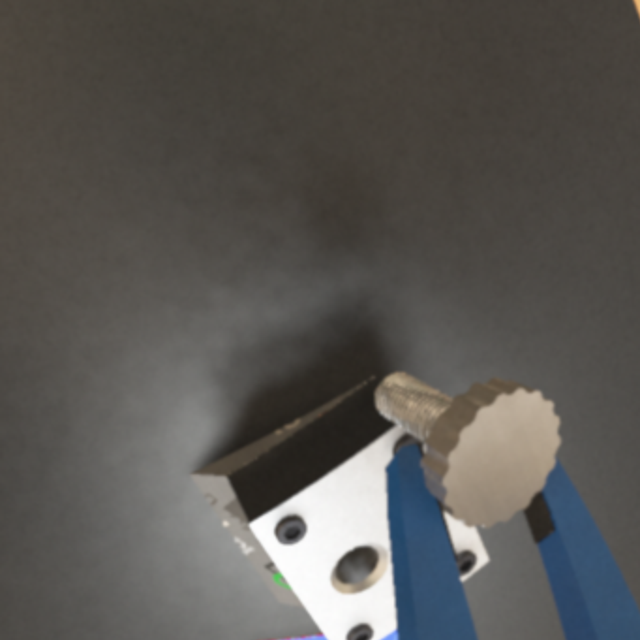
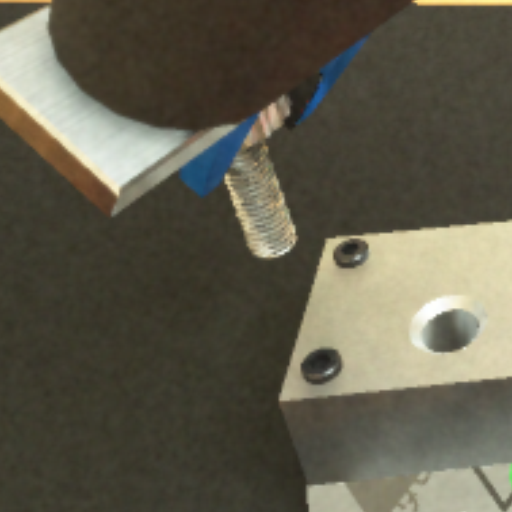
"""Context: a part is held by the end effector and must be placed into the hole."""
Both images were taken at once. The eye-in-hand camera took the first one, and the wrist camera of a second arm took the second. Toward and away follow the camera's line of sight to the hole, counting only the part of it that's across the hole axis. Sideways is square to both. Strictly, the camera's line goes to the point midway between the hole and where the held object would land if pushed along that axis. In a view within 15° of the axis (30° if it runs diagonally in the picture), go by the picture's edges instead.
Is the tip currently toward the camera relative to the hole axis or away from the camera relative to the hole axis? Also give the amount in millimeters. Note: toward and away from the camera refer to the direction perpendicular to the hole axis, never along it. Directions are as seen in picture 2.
away, 29.9 mm

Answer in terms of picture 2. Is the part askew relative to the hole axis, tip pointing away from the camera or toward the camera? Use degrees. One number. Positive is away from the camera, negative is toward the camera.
-1

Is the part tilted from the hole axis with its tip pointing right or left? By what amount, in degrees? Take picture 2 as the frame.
right, 1 degree

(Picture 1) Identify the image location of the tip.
(394, 394)

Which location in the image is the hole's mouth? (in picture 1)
(360, 569)

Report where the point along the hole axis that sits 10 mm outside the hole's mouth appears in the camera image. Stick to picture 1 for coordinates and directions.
(380, 596)

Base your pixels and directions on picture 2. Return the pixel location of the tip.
(274, 244)

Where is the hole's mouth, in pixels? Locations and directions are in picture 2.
(448, 323)

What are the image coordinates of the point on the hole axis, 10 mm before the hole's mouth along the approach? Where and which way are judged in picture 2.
(438, 279)

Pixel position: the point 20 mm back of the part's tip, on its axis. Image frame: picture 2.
(242, 154)

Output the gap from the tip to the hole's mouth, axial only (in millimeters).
3.0 mm

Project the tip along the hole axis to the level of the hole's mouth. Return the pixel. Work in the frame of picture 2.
(278, 257)

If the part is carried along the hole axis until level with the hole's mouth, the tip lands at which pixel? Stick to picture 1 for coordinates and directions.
(387, 388)
